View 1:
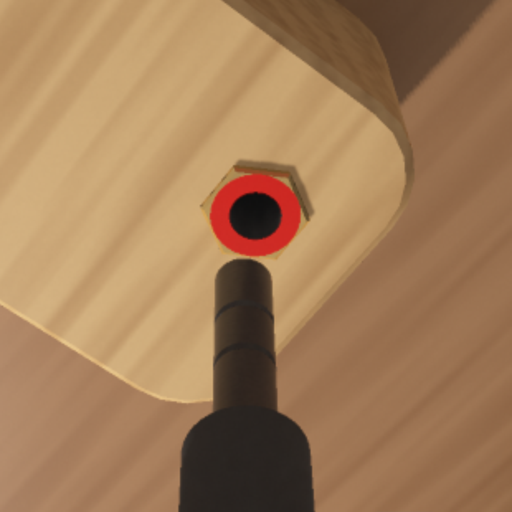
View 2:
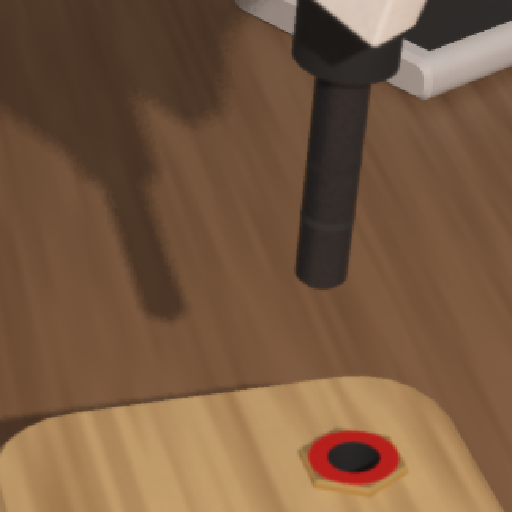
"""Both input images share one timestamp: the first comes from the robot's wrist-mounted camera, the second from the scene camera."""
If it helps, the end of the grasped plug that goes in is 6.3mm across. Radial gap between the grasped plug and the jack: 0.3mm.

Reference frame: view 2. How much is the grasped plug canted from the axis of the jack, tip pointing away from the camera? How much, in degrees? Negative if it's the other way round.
3

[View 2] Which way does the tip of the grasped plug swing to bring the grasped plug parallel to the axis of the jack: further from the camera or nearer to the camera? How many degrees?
3 deg nearer

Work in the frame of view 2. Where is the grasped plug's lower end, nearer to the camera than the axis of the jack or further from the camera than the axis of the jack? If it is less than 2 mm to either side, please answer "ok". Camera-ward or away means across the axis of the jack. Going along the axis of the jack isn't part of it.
ok

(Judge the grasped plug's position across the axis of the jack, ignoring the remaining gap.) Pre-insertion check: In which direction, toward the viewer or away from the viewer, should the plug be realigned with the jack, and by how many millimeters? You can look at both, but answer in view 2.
Toward the viewer, 1.3 mm

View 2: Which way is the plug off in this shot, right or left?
It's off to the left.

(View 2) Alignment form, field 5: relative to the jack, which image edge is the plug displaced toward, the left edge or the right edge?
Left edge

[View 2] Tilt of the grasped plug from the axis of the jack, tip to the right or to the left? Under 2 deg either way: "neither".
left
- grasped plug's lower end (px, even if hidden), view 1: (243, 277)
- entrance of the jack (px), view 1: (255, 216)
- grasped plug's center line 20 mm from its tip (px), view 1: (244, 389)
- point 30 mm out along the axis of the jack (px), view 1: (259, 334)
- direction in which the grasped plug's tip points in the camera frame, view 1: [-0.01, -0.57, 0.82]
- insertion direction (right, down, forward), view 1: [-0.01, -0.50, 0.87]
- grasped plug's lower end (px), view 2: (320, 279)
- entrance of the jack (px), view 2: (353, 457)
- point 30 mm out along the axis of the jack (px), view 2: (361, 255)
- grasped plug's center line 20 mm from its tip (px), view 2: (336, 135)
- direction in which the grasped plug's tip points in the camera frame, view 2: [-0.18, 0.76, 0.62]
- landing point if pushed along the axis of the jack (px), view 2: (315, 450)
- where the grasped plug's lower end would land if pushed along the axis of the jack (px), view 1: (241, 182)

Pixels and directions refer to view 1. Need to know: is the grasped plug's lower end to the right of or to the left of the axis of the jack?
left

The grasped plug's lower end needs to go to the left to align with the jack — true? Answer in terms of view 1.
no
